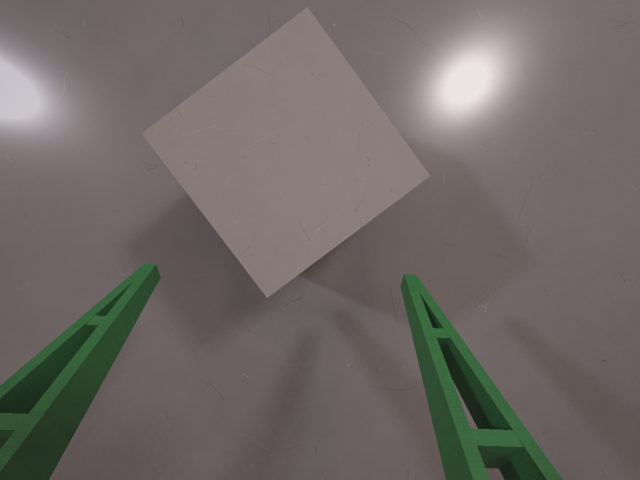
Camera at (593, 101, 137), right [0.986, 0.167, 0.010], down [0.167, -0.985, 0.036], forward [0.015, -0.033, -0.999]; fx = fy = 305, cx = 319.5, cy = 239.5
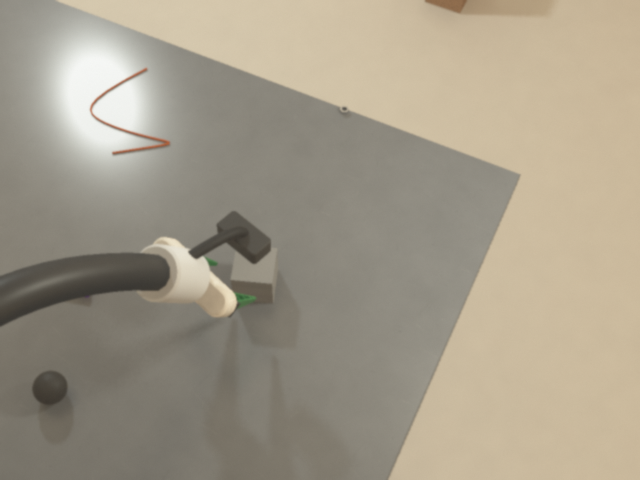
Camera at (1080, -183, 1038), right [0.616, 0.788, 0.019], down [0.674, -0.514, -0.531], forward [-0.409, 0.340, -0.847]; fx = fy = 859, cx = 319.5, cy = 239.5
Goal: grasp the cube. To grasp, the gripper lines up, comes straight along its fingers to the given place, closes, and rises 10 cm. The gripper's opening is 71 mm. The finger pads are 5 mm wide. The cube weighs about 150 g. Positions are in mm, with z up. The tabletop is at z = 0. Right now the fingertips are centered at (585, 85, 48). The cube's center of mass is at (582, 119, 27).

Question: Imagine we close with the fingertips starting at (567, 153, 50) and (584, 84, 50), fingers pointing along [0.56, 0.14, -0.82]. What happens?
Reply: A finger hits the cube on the way in.
